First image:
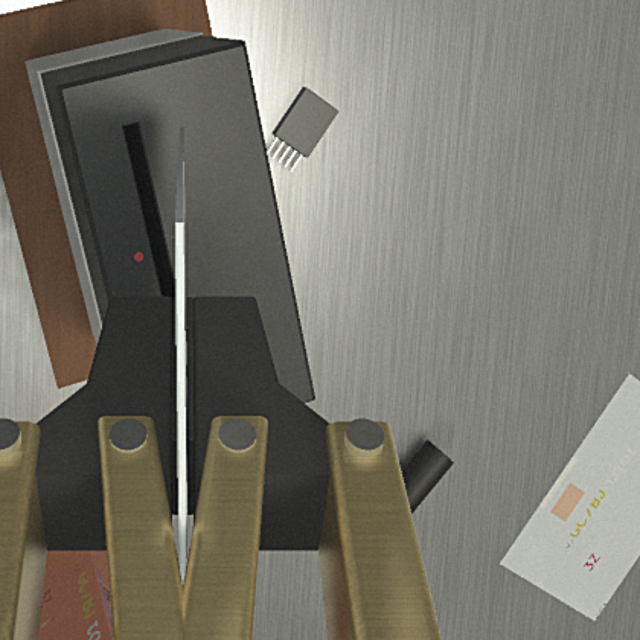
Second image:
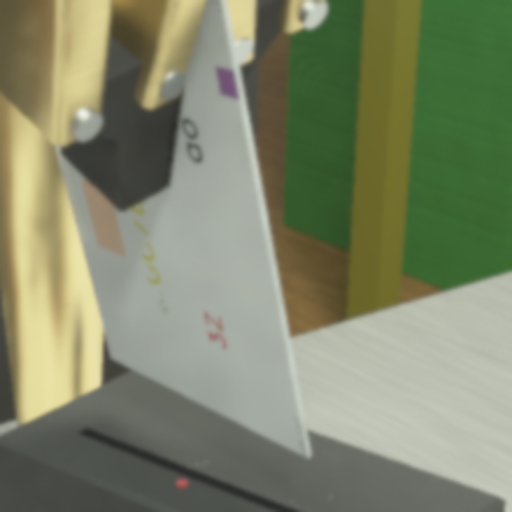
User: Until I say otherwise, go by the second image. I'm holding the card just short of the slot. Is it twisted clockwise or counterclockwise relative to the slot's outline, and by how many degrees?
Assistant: Clockwise, 12 degrees.

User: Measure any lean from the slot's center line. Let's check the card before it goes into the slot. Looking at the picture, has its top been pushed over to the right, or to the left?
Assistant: Left

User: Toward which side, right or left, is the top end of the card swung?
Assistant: left

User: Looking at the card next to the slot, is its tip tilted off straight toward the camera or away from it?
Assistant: Its tip is tilted off away from the camera.

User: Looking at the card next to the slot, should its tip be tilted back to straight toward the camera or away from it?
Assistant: Its tip should be tilted back toward the camera.

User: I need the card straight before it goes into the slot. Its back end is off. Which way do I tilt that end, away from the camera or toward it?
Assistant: Away from the camera.

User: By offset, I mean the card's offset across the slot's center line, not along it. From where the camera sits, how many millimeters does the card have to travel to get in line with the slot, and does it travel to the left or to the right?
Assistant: 0.7 mm, to the left

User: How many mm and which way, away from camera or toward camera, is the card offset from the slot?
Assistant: 2.4 mm away from the camera.
